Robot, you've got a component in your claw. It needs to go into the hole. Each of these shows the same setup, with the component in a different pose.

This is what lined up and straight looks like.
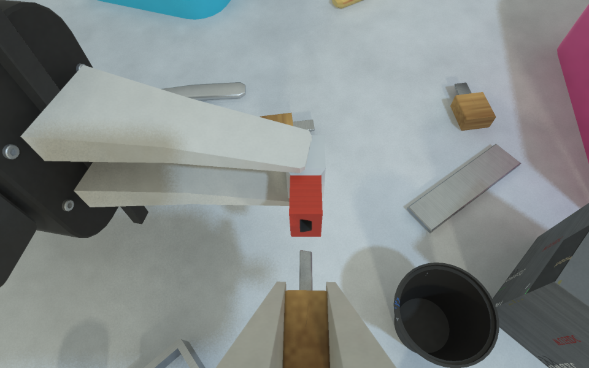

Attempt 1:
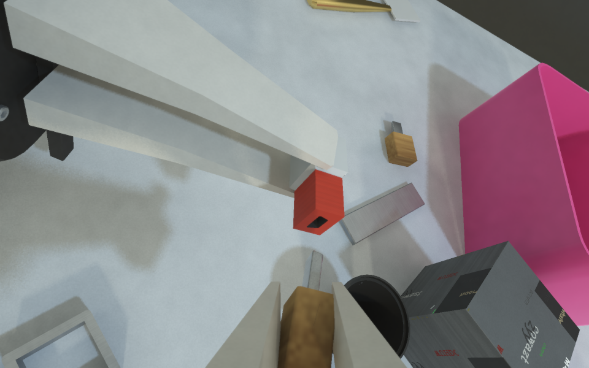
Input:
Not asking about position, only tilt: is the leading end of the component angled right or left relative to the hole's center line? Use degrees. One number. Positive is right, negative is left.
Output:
7
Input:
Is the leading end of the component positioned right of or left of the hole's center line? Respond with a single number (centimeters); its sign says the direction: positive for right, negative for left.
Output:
-0.1
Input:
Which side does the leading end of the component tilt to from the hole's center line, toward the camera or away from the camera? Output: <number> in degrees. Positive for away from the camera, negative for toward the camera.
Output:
4
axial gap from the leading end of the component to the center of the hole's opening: 1.1 cm

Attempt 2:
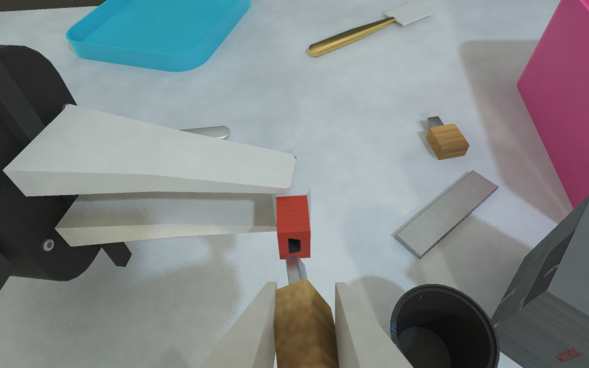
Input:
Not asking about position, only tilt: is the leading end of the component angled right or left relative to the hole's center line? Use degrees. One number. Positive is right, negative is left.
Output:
-5
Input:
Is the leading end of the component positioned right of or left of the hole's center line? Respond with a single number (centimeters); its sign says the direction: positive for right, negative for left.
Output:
0.0
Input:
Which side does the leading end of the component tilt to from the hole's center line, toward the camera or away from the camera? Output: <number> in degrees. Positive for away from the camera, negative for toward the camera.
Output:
6
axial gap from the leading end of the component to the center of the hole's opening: 0.5 cm
